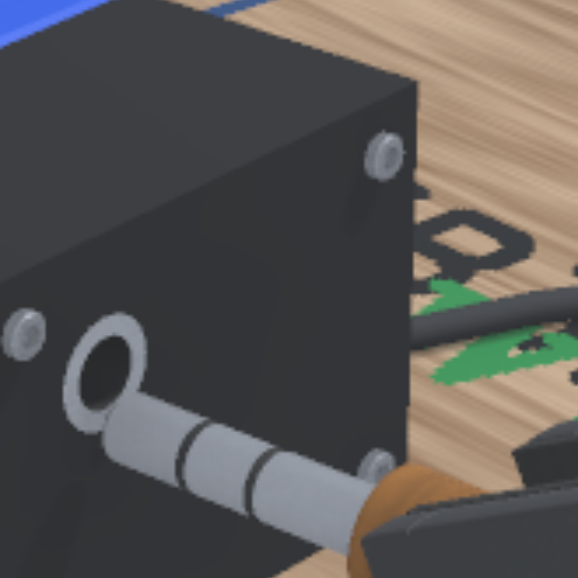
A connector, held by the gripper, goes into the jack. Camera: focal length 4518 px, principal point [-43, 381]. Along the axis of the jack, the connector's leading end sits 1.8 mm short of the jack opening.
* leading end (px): [119, 423]
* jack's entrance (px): [104, 373]
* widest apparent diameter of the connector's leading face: 51 px
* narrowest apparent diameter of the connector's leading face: 30 px
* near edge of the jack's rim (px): [82, 364]
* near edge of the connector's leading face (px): [105, 418]
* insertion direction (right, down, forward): [-0.73, -0.30, 0.62]
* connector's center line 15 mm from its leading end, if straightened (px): [253, 477]
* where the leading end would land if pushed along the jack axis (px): [104, 417]
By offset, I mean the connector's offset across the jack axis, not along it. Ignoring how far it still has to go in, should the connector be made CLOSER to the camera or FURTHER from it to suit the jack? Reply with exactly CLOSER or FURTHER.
CLOSER
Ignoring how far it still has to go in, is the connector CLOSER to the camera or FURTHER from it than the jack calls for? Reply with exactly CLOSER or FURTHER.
FURTHER
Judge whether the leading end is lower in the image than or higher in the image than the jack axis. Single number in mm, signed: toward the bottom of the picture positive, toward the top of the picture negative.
3.6
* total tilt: 0 deg
